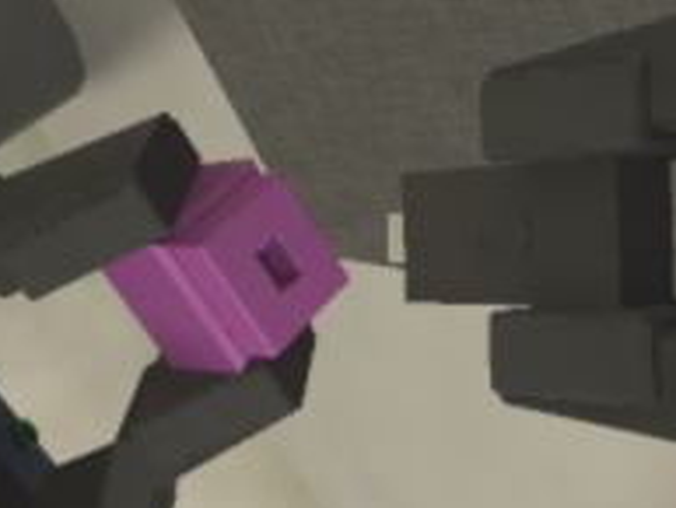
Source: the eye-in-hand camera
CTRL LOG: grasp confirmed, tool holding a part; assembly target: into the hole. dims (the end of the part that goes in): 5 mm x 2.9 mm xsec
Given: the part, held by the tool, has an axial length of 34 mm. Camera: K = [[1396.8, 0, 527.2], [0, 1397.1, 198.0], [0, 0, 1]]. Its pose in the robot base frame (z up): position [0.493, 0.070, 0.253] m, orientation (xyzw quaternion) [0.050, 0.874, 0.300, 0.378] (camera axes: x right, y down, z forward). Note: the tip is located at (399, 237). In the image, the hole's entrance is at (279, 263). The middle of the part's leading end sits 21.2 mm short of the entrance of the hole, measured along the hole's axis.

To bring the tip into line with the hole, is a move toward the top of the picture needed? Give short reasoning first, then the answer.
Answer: Tip at (399, 237), hole at (279, 263)
Gap along the axis ≈ 21.2 mm
Pushed straight in, it lands at (285, 242)
Its miss has a component of 21.0 px toward the top of the picture
Scale that way ≈ 8.66 px/mm
Offset = 21.0 / 8.66 = 2.4 mm
So: No
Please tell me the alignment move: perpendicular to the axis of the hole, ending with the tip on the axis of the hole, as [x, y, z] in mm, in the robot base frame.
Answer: [-0.4, 1.5, 2.1]
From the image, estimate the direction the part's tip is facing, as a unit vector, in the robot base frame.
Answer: [0.98, 0.16, 0.07]
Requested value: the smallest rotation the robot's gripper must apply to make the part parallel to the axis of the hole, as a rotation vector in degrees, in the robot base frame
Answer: [0, 0, 1]
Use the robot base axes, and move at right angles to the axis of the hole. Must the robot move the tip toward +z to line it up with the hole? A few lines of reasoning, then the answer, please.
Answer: Move toward the bottom of the picture ≈ 2.4 mm, along [-0.19, 0.81, 0.56]
Move away from the viewer ≈ -0.9 mm, along [-0.04, 0.56, -0.83]
z: 2.4 × 0.56 + -0.9 × -0.83 = 2.1 mm
So: Yes
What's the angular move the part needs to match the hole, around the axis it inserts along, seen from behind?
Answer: 36 degrees counterclockwise
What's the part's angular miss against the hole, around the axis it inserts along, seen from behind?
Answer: 36 degrees clockwise
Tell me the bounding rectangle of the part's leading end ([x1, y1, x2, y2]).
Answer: [387, 213, 410, 262]
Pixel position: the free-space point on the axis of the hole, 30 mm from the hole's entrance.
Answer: (447, 259)
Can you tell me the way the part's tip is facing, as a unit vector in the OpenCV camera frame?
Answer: [-0.69, 0.04, 0.72]
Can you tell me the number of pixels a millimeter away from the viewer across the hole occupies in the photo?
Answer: 7.4
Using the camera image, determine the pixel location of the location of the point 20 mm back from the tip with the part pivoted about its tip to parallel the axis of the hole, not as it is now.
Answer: (531, 232)
